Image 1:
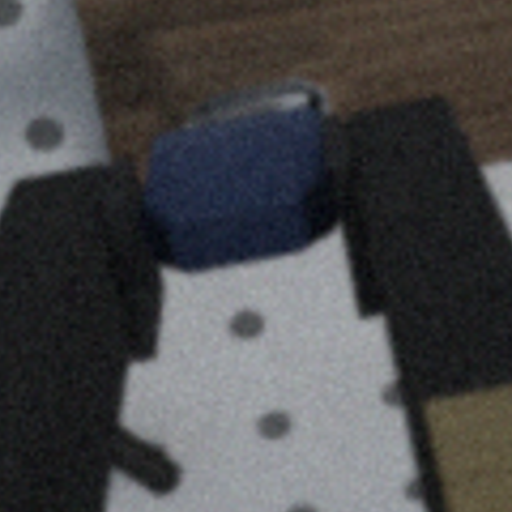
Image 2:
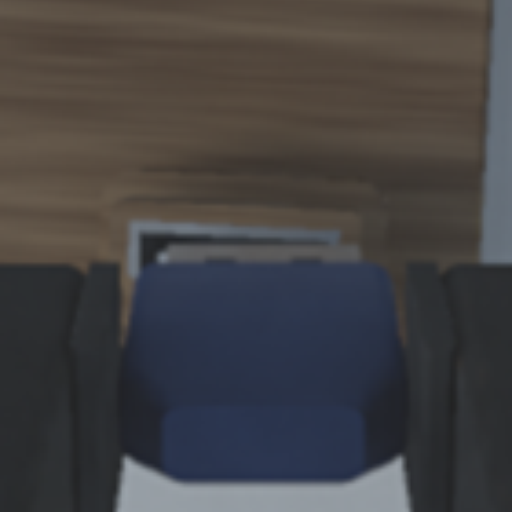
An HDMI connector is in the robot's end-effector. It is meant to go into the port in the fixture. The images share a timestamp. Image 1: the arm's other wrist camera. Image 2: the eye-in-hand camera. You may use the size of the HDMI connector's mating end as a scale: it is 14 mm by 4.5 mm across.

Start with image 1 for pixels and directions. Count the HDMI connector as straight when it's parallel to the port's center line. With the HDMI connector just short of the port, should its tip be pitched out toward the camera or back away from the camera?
Out toward the camera
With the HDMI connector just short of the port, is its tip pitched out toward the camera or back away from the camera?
Back away from the camera
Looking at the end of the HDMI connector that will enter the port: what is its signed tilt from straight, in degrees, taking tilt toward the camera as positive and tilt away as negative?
-13°
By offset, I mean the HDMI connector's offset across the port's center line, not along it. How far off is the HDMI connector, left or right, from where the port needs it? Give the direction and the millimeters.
2 mm left
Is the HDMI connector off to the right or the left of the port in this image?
The left
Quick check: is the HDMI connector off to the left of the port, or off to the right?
It's off to the left.
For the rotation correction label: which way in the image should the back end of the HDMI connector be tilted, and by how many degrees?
Right, 3°
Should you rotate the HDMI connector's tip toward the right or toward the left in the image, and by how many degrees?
Toward the left, 3°
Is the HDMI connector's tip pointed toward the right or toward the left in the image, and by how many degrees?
Toward the right, 3°
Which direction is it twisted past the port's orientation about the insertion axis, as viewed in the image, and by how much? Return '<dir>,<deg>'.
counterclockwise,2
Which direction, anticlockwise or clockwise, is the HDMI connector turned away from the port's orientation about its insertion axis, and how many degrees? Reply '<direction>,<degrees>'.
anticlockwise,2
